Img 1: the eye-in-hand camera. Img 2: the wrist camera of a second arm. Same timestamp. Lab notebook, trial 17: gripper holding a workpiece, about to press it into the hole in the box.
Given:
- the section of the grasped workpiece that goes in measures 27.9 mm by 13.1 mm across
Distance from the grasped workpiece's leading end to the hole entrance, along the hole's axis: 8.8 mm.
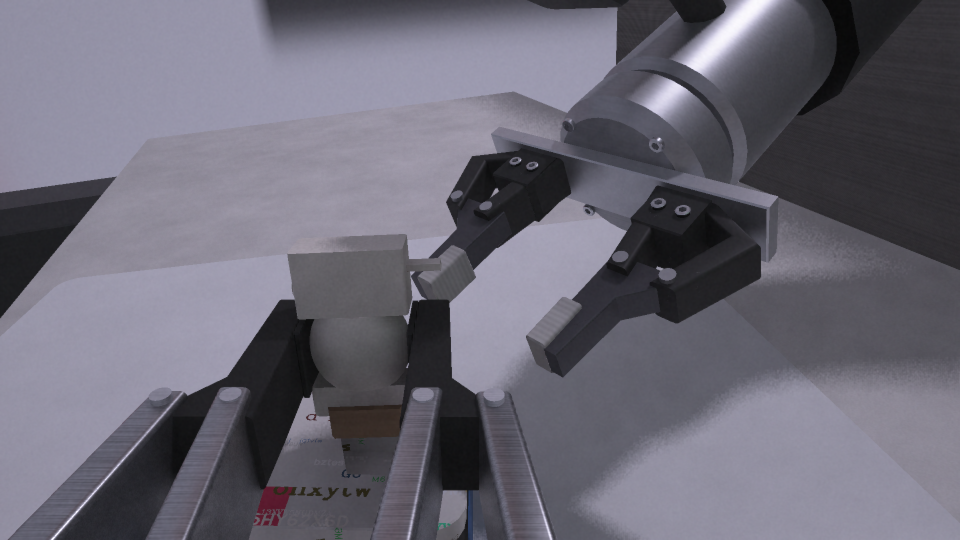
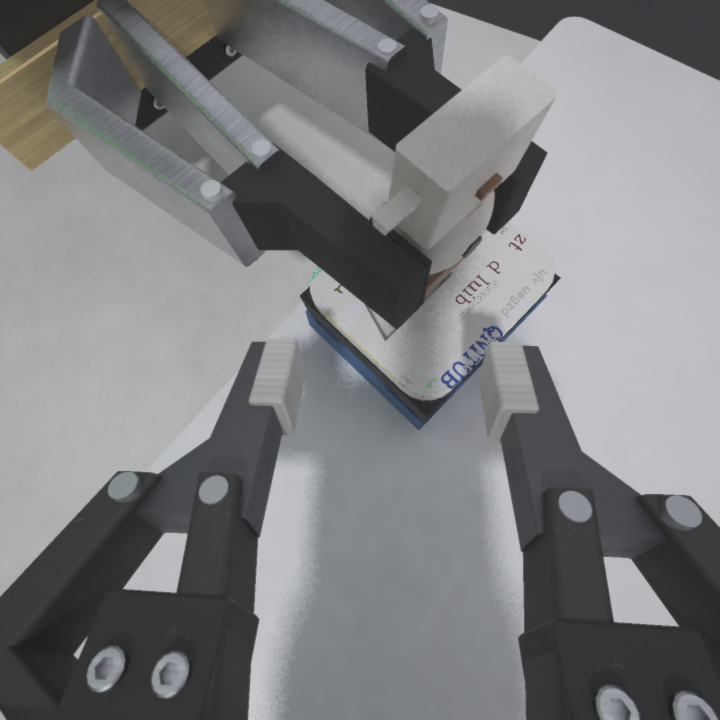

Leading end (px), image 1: (371, 424)
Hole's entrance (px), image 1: (389, 454)
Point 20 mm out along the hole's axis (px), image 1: (387, 399)
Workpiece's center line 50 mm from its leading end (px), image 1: (351, 264)
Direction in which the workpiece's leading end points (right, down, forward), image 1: [0.05, 0.93, 0.37]
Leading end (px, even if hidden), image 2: (421, 271)
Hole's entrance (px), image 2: (401, 290)
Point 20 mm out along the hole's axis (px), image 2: (403, 260)
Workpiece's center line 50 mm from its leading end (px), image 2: (468, 146)
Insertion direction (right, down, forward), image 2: [0.08, 0.24, 0.97]
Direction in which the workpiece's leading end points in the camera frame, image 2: [-0.03, 0.25, 0.97]
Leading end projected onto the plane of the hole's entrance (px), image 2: (419, 284)
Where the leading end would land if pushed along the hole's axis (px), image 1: (372, 447)

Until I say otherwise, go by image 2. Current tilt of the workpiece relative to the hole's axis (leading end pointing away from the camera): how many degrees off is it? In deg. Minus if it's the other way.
-1

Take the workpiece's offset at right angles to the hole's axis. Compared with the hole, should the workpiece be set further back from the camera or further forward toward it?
Further forward

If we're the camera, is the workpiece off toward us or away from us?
away from us

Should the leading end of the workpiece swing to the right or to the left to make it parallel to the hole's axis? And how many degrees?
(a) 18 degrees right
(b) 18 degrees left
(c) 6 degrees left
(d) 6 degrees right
d

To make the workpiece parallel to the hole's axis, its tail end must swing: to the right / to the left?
Left

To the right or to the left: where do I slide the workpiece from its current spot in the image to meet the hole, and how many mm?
To the left, 5.5 mm

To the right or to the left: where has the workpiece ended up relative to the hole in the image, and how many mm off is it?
To the right, 5.5 mm
